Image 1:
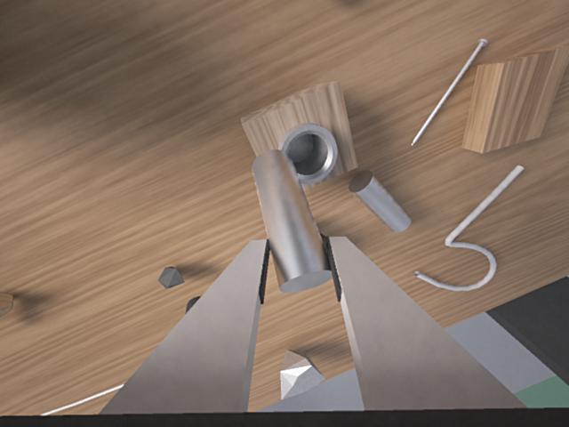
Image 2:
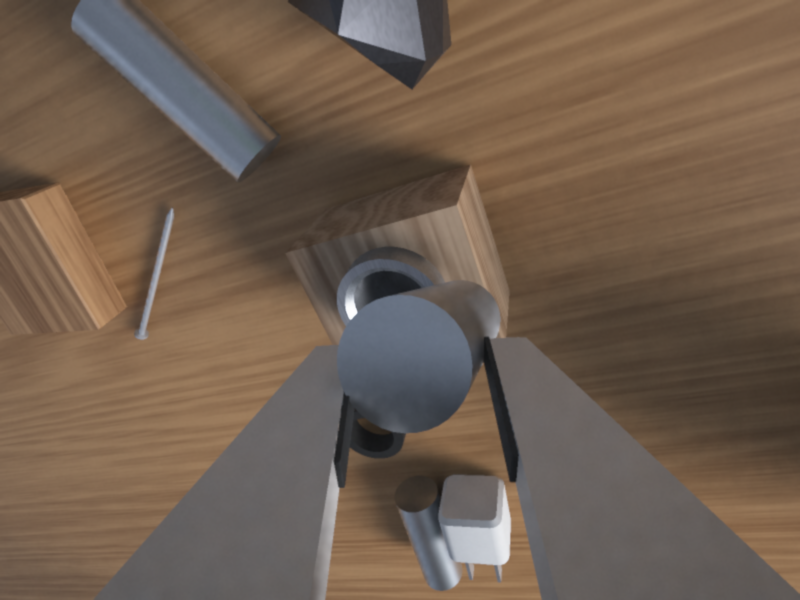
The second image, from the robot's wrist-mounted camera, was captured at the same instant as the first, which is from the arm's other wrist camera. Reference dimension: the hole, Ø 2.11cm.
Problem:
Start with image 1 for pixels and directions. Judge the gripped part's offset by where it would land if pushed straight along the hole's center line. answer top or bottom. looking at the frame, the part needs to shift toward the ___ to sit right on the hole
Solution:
top
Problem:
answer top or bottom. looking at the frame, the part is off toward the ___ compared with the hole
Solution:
bottom
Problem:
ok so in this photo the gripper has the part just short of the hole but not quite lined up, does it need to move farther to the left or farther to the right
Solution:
farther to the right
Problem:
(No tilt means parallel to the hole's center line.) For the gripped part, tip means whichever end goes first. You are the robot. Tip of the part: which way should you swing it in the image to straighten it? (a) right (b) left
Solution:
a
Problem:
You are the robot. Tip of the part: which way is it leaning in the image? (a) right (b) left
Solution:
b
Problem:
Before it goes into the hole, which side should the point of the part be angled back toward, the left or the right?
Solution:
It should be angled back toward the right.
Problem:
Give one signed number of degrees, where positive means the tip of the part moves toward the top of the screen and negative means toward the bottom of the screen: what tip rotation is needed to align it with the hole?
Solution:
-26.7
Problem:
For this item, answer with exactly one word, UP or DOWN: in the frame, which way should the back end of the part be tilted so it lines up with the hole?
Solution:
UP
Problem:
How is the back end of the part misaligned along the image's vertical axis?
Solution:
Tilted down
